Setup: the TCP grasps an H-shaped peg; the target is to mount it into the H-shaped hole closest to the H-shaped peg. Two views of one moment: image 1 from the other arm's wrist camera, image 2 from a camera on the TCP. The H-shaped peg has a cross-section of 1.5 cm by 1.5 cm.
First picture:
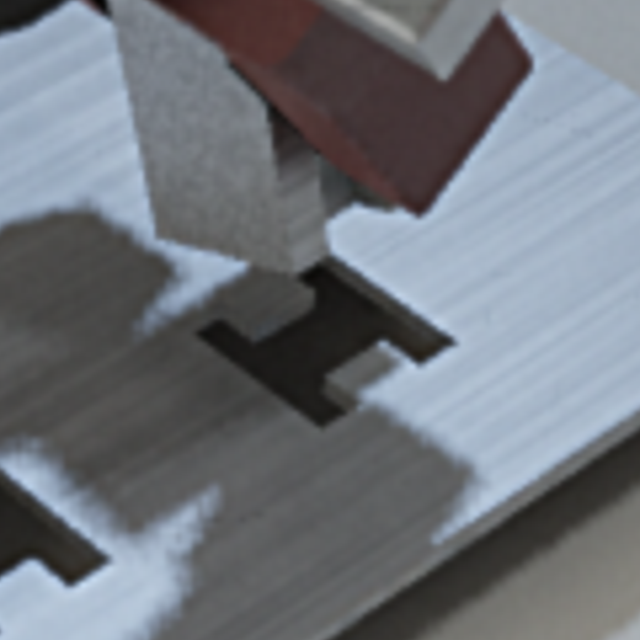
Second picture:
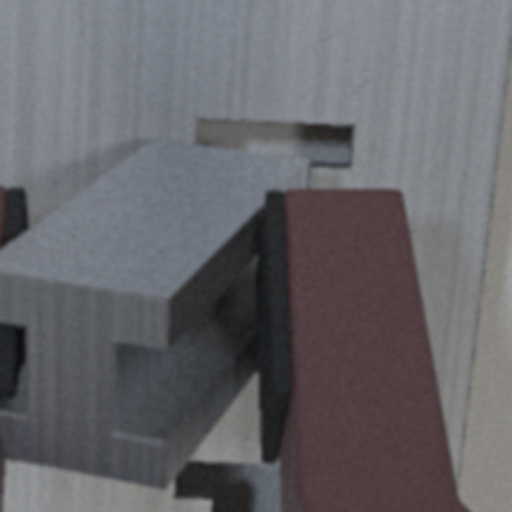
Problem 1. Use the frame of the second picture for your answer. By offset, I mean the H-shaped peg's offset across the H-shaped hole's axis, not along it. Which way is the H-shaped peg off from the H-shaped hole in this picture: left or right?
left

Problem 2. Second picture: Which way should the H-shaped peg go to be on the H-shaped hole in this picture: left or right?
right

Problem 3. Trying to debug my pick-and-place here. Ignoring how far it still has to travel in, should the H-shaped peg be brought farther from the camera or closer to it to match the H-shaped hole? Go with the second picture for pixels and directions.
Farther

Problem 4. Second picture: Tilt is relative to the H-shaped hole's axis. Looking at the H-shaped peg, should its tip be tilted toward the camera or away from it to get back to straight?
toward

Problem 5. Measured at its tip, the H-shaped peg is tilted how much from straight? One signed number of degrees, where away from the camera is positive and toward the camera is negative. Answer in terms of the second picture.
+5°

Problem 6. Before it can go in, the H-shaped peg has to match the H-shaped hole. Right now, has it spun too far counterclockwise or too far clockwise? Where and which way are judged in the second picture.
counterclockwise

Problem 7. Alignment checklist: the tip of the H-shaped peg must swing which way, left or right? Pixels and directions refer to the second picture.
left

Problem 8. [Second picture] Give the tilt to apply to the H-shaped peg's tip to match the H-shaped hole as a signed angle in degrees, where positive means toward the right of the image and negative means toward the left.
-20°
